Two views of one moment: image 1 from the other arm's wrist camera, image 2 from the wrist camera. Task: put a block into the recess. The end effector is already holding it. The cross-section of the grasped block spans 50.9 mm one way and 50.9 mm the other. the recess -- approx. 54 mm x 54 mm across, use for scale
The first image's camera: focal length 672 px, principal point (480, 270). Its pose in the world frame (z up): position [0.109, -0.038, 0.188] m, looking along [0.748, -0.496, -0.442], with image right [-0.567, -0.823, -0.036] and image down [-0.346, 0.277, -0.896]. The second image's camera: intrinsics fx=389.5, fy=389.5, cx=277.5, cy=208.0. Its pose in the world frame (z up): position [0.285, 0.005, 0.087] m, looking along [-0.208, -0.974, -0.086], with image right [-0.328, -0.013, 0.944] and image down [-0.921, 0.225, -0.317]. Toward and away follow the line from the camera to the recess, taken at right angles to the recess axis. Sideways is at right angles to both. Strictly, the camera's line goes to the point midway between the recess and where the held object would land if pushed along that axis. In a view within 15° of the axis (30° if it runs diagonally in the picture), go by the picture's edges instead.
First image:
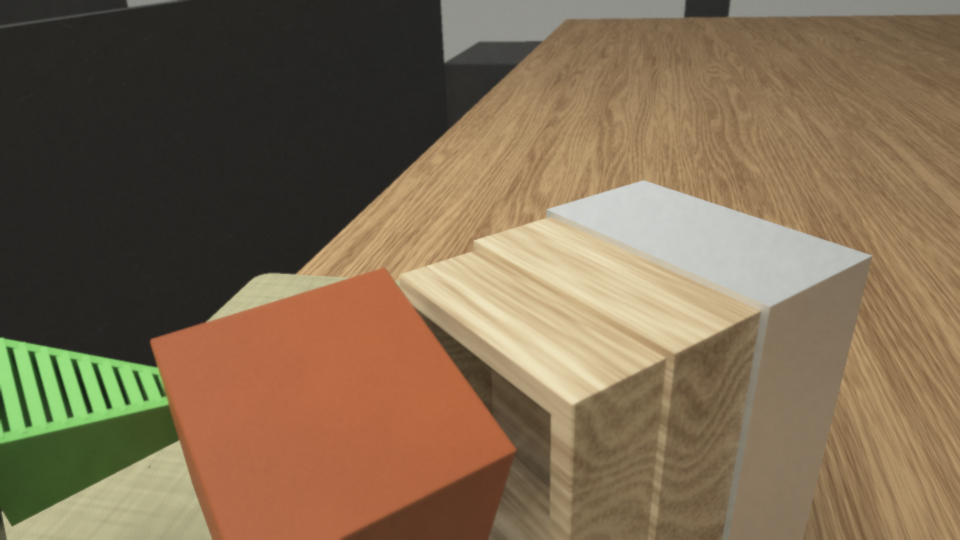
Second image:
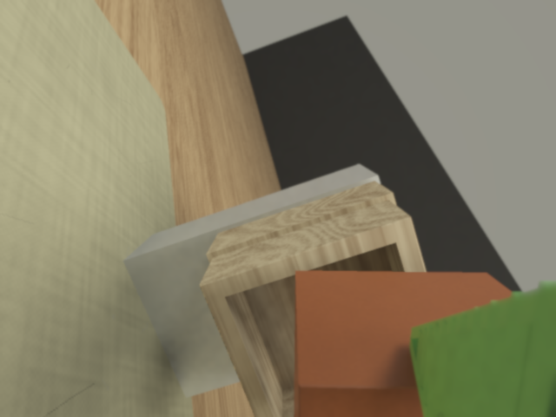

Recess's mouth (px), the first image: (476, 447)
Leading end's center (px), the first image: (432, 422)
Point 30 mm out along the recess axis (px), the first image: (362, 504)
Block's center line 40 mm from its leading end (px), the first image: (252, 503)
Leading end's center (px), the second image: (384, 356)
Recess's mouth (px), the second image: (335, 346)
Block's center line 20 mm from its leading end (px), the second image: (404, 406)
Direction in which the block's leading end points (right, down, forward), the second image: [0.03, -0.21, 0.98]
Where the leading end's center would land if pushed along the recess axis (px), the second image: (375, 334)
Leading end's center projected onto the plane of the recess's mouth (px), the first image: (474, 403)
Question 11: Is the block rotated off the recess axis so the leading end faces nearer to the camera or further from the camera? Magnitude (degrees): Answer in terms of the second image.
Further, 1 degree
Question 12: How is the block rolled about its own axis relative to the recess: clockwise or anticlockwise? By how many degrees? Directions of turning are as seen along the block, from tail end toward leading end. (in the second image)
Clockwise, 19 degrees
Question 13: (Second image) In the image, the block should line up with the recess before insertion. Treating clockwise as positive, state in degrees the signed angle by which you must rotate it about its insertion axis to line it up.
-19°
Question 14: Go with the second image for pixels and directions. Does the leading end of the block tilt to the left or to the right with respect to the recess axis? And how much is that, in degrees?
Right, 1 degree
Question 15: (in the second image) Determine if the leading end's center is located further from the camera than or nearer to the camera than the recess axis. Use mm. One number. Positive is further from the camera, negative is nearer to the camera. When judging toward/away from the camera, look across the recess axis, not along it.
-0.1
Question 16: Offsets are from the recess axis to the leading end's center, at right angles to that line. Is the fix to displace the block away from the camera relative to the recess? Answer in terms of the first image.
Yes
